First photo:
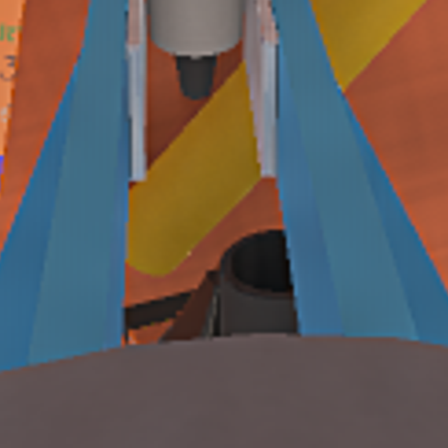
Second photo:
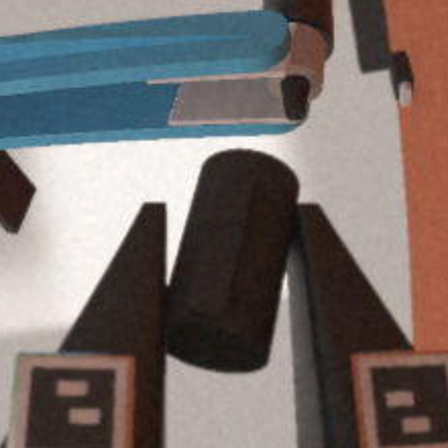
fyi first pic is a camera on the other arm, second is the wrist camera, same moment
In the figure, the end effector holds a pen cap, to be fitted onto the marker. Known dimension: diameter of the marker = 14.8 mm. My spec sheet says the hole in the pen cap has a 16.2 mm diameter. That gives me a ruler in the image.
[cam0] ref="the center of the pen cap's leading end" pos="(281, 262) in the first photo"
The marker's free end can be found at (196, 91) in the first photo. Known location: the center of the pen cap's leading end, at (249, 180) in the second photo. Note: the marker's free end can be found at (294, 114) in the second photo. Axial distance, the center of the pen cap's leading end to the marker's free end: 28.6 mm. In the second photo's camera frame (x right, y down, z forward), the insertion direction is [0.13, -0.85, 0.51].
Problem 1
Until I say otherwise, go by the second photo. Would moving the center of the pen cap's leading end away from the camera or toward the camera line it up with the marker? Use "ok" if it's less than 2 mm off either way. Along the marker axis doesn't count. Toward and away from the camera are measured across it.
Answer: away

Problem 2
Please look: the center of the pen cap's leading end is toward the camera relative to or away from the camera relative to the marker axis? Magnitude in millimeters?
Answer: toward, 11 mm

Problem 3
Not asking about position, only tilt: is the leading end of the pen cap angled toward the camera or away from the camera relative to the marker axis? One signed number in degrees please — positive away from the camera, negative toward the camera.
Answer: 1

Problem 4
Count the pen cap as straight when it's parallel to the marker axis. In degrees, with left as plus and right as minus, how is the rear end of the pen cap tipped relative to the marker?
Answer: +6°
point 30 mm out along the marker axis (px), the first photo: (196, 250)
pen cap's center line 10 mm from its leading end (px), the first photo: (281, 313)
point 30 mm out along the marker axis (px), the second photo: (289, 222)
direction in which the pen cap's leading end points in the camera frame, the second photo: [0.23, -0.83, 0.50]
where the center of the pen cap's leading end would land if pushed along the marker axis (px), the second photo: (259, 77)
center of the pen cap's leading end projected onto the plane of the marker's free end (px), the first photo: (288, 107)
